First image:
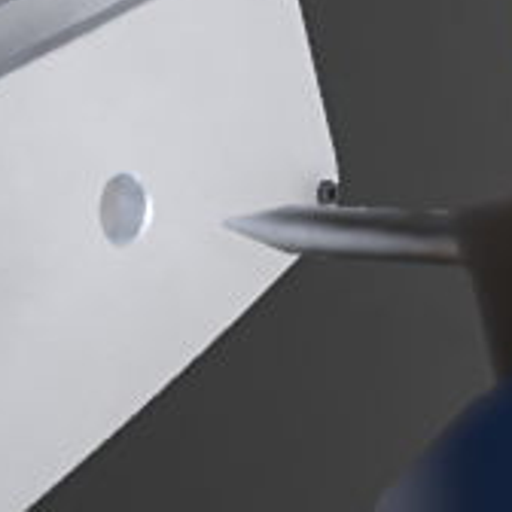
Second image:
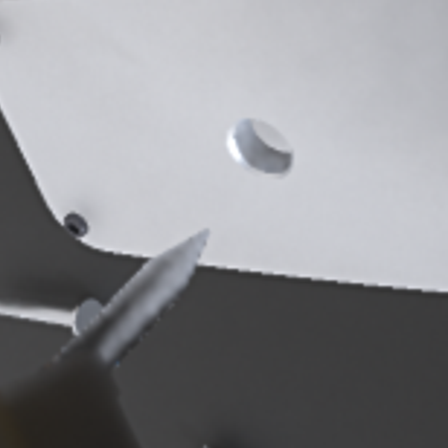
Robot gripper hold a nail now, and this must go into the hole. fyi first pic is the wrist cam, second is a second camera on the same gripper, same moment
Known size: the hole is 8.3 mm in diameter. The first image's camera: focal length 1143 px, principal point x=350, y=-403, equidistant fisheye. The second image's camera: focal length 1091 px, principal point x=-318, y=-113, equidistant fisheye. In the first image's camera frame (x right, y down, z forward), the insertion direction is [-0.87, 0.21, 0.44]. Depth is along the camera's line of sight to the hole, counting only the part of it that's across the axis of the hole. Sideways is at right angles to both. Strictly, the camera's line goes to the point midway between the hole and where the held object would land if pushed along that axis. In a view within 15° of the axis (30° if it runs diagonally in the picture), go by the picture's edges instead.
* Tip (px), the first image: x=223, y=222
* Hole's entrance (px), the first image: x=126, y=209
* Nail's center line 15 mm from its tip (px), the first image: x=351, y=233
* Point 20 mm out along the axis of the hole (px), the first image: x=275, y=224
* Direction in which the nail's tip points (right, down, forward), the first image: [-0.89, 0.19, 0.42]
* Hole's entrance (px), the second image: x=260, y=149
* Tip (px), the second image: x=207, y=231
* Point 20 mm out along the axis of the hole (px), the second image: x=170, y=259
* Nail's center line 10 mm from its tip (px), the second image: x=155, y=288
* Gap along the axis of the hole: 14.4 mm
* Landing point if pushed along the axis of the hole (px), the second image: x=270, y=152
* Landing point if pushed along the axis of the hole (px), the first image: x=118, y=210
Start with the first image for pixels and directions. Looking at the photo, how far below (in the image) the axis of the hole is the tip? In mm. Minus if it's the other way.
0.3
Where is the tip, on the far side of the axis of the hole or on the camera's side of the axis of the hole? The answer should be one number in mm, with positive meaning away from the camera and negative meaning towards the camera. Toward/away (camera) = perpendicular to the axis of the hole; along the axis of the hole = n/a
-1.3
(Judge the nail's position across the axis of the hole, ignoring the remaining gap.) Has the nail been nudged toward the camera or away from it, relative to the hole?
Toward it
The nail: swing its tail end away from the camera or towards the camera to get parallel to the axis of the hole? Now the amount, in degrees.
2° towards
